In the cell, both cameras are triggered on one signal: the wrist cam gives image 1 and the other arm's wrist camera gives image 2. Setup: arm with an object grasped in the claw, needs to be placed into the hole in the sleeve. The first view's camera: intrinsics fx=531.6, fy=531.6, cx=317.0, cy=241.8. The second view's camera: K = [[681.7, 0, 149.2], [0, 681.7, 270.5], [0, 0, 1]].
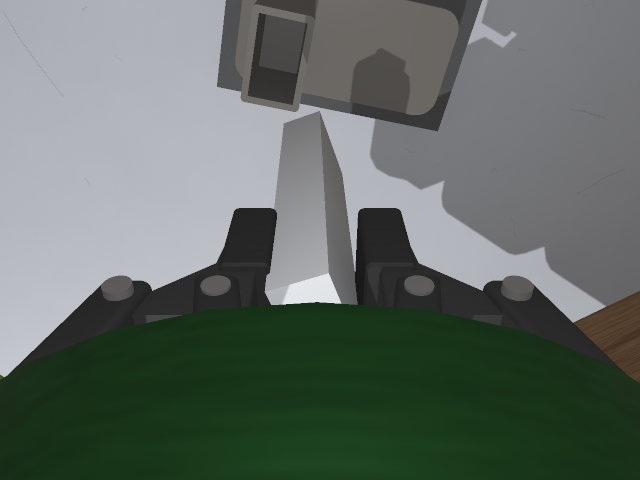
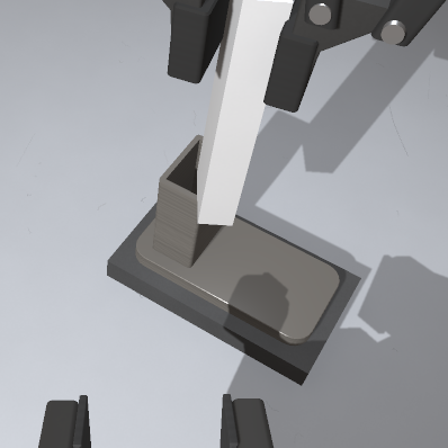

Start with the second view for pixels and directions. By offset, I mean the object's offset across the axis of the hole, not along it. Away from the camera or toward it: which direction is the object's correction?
Away from the camera.
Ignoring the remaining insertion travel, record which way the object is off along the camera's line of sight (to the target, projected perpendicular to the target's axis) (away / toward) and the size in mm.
Toward, 24 mm
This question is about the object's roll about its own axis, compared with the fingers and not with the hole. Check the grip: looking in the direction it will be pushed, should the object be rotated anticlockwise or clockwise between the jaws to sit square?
It should be rotated clockwise between the jaws.
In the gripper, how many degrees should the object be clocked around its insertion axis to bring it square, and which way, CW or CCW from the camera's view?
19° CW
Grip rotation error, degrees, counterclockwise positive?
+19°
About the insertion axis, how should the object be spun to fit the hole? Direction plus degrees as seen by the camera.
CW 31°
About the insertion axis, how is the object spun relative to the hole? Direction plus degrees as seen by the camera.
CCW 31°
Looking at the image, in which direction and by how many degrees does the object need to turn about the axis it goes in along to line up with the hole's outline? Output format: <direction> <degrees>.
clockwise 31
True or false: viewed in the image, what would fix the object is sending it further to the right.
False
